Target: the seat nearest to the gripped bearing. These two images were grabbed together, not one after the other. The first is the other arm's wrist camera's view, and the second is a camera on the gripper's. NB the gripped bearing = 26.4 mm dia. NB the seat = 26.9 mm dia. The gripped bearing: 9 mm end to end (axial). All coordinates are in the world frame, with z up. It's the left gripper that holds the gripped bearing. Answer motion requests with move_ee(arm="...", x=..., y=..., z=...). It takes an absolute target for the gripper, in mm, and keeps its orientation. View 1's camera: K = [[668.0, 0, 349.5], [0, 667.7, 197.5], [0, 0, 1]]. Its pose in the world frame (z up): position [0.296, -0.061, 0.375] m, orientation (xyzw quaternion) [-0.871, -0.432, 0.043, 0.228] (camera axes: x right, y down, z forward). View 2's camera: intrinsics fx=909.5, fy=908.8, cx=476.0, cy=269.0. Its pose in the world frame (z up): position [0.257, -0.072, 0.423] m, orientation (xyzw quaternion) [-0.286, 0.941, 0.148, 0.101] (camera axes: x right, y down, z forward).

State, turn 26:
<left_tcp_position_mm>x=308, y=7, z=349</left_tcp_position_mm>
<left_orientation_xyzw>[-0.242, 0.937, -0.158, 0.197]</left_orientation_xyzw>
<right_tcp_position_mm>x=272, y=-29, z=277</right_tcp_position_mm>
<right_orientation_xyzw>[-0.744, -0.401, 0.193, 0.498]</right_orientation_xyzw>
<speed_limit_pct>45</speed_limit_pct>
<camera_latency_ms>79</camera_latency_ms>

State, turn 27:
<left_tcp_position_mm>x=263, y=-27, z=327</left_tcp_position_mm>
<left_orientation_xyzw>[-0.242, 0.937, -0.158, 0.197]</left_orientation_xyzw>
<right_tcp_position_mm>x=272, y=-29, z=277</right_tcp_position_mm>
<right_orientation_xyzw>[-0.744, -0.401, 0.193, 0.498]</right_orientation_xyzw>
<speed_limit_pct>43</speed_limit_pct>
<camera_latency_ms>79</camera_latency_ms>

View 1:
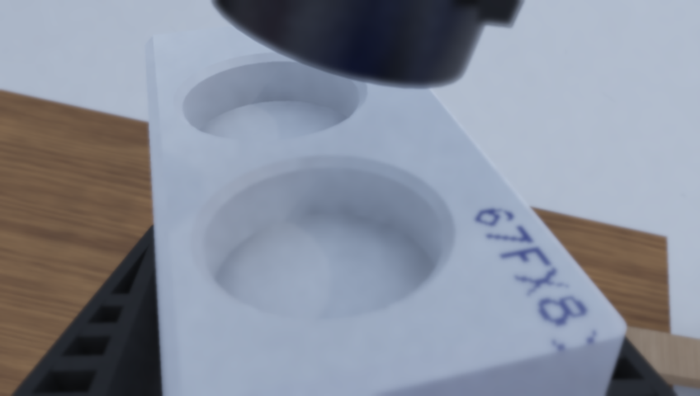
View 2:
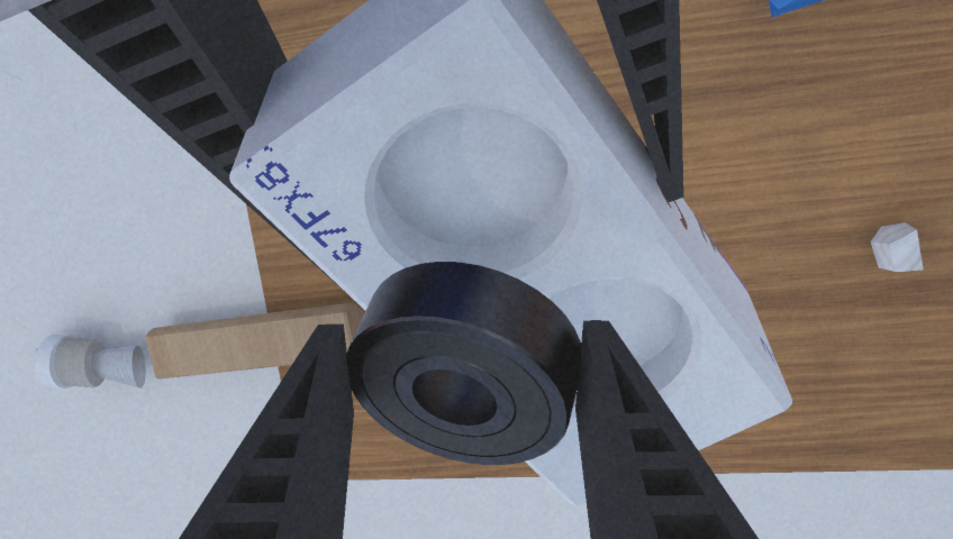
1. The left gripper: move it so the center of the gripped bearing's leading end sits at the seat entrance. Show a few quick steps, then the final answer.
Now at x=263, y=-27, z=327
Move by x=11, y=-9, z=-16
x: 263 + 11 = 274
y: -27 - 9 = -36
z: 327 - 16 = 311
Answer: move_ee(arm="left", x=274, y=-36, z=311)
